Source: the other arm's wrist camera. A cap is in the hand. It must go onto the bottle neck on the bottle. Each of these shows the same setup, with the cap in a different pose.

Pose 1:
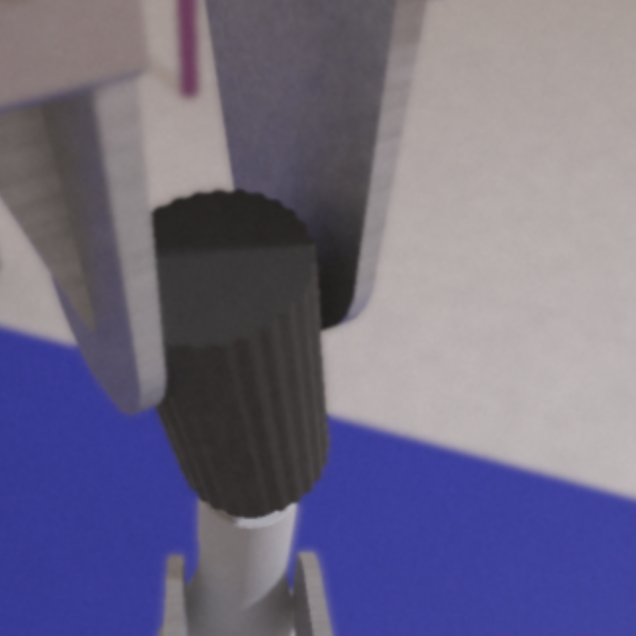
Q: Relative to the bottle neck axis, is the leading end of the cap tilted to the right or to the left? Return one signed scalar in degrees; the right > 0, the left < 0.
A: 9
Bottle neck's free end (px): (248, 482)
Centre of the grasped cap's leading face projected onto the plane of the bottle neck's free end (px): (250, 485)
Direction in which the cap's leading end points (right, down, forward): [0.15, 0.57, 0.81]

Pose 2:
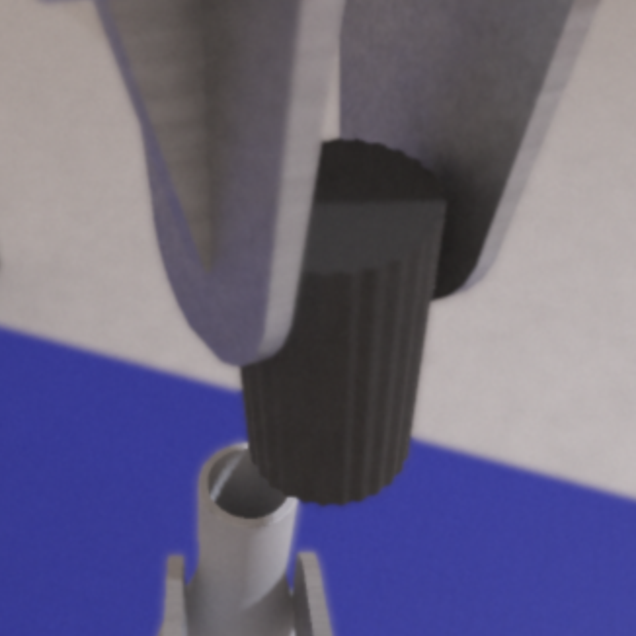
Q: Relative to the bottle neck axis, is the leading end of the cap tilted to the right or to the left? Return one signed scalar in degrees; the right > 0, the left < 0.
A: 6
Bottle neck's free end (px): (248, 482)
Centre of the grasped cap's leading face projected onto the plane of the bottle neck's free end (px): (314, 501)
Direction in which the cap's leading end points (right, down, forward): [0.10, 0.66, 0.74]

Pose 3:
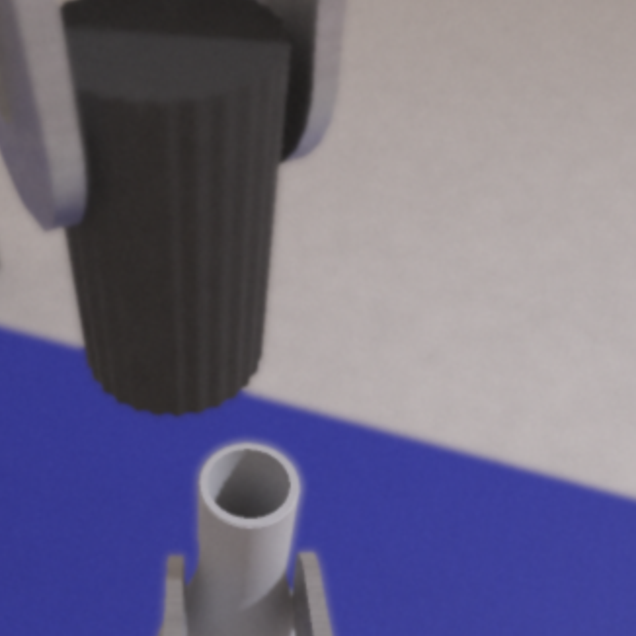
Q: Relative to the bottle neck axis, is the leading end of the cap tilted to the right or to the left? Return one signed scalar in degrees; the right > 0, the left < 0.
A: 0
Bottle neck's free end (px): (248, 482)
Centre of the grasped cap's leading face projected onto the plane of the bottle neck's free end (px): (179, 486)
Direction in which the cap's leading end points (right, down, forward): [-0.02, 0.65, 0.76]

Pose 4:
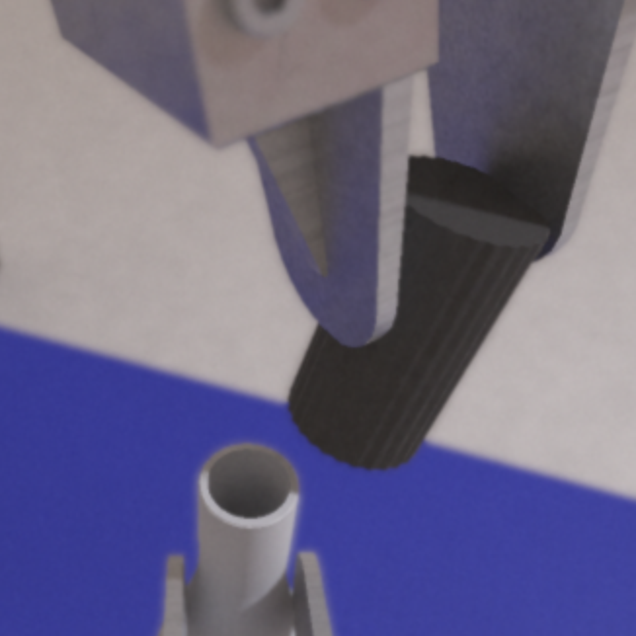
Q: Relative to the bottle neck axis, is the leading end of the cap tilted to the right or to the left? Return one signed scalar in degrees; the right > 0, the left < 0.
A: -12
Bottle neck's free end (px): (248, 482)
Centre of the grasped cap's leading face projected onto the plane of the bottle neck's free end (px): (348, 439)
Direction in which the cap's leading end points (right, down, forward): [-0.25, 0.74, 0.63]

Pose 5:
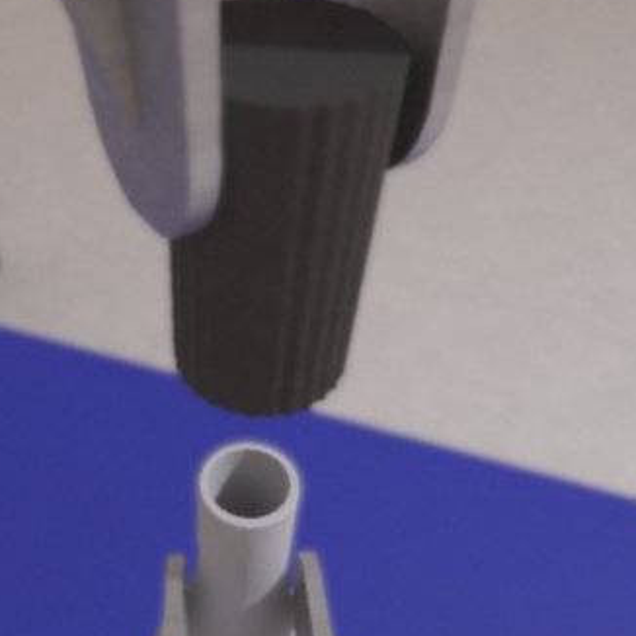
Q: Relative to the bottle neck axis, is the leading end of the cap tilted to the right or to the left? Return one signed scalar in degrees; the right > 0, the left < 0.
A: 0
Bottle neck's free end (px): (248, 482)
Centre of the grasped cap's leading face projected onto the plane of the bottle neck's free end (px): (248, 482)
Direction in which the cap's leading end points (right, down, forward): [-0.02, 0.67, 0.74]

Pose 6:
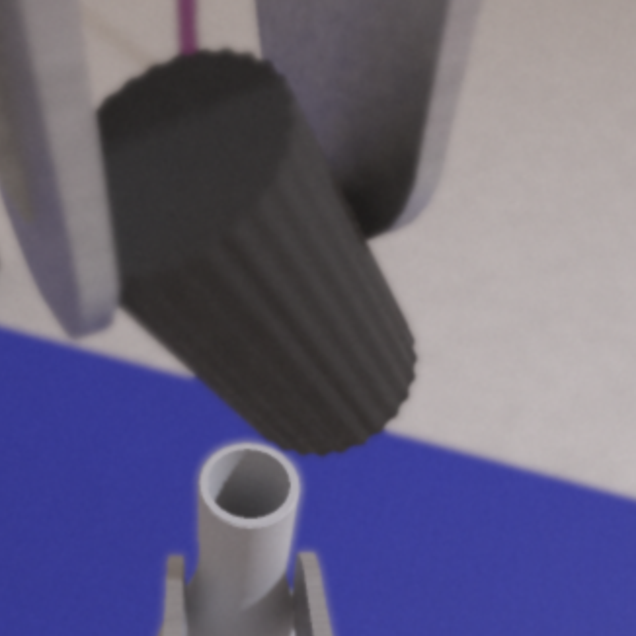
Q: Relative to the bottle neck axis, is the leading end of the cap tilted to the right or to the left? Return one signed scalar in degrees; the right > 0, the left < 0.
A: 24
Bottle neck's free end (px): (248, 482)
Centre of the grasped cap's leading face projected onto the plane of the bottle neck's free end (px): (299, 515)
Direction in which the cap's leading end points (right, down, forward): [0.43, 0.42, 0.80]

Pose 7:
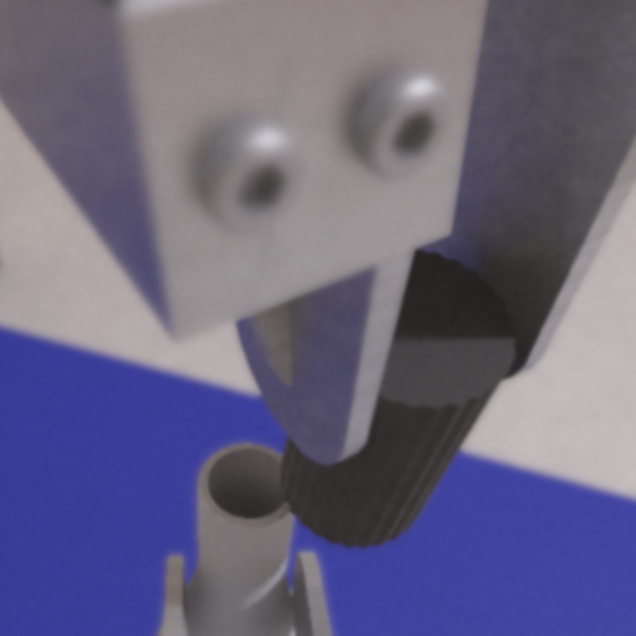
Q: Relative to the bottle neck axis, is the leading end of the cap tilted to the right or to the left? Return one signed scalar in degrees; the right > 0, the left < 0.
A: -3
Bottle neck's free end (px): (248, 482)
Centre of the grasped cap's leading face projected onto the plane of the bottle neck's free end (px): (349, 489)
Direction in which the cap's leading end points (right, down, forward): [-0.03, 0.56, 0.83]

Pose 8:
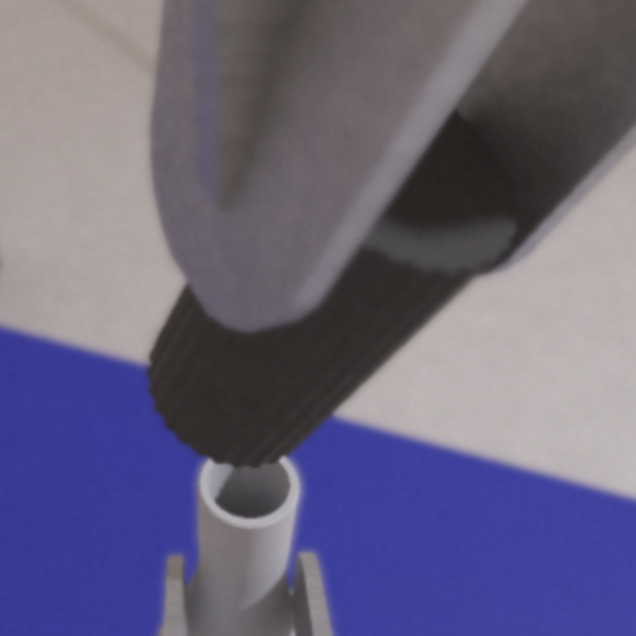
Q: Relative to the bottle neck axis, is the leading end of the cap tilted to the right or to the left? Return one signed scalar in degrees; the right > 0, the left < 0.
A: -19
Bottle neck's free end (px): (248, 482)
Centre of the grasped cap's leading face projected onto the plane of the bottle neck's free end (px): (226, 510)
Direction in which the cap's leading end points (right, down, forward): [-0.33, 0.48, 0.81]
